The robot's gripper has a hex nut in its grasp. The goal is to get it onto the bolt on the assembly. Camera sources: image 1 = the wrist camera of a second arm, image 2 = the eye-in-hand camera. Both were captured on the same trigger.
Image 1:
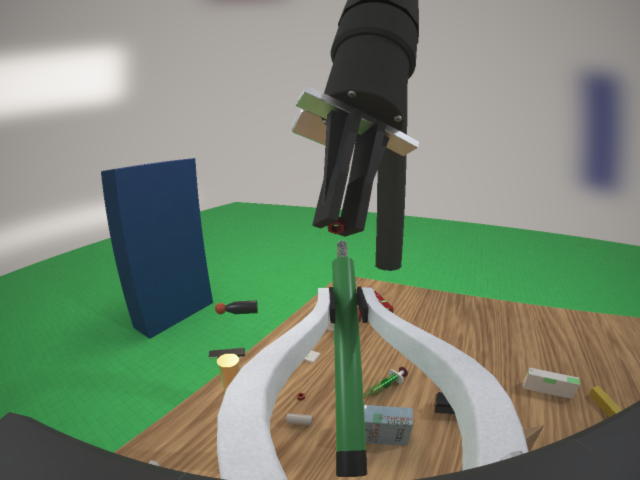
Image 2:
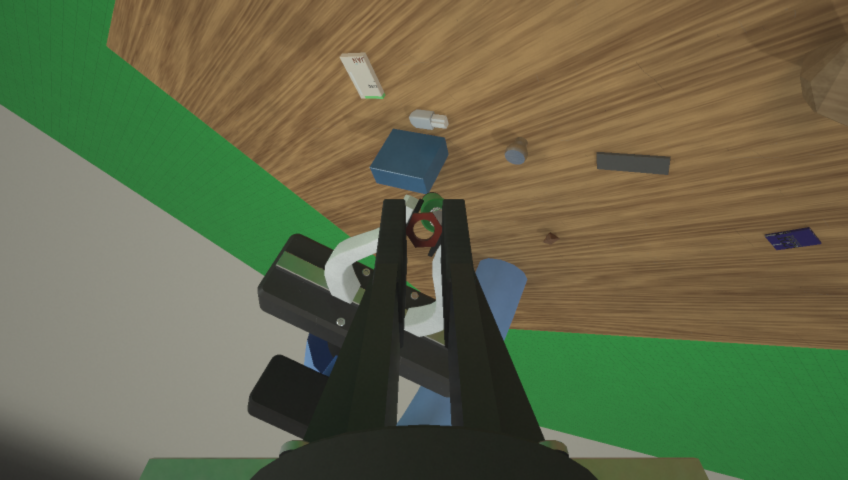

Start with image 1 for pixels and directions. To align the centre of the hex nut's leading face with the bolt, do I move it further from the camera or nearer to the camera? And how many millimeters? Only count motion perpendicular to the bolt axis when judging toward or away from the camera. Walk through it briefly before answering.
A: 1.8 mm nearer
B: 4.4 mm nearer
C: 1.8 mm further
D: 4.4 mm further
Leading end at (336, 228), bolt at (341, 243)
Gap along the axis ≈ 8.1 mm
Pushed straight on, it lands at (336, 238)
Its miss has a component of 5.1 px nearer to the camera
Scale that way ≈ 1.16 px/mm
Offset = 5.1 / 1.16 = 4.4 mm
So: D

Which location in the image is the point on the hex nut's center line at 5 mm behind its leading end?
(335, 222)

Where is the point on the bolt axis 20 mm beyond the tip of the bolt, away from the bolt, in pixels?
(340, 219)

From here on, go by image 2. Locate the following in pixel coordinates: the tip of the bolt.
(438, 218)

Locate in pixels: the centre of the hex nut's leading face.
(423, 228)

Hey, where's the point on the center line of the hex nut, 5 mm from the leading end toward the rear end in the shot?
(423, 230)

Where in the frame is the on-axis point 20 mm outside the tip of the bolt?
(441, 224)

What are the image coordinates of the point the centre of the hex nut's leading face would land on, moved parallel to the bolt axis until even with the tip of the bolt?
(423, 226)

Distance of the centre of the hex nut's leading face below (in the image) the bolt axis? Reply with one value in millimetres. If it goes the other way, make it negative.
+2.3

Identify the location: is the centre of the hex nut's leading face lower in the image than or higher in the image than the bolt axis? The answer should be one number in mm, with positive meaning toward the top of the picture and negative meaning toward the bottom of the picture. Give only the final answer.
-2.3
